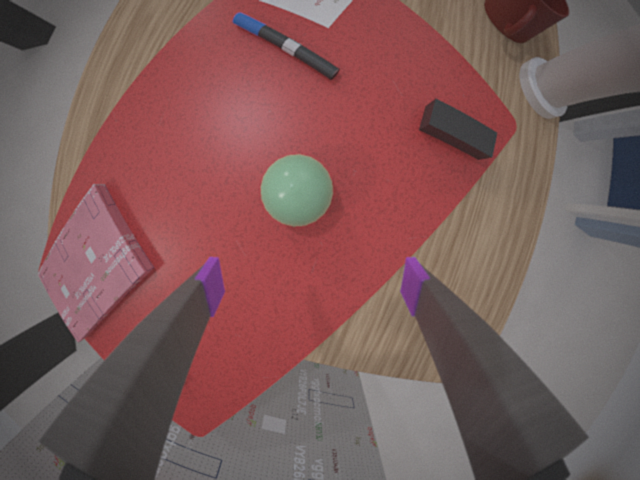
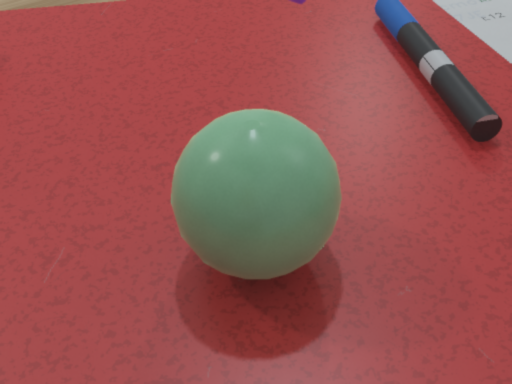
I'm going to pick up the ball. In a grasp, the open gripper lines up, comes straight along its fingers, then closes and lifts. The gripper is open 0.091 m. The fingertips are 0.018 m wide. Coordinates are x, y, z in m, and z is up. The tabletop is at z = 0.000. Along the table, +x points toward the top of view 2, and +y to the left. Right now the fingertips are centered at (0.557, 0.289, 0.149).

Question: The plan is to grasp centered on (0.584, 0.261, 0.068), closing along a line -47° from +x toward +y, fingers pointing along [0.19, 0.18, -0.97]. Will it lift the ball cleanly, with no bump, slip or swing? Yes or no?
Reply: No
